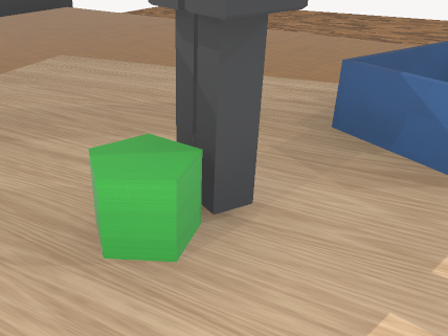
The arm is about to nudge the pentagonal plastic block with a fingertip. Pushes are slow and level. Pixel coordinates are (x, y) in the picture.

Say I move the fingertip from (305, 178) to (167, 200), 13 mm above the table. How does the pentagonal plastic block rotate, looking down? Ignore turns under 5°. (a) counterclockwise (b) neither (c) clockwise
b

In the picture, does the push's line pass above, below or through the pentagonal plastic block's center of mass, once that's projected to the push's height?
Through it

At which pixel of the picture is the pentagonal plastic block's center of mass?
(143, 195)

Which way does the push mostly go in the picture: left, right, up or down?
left
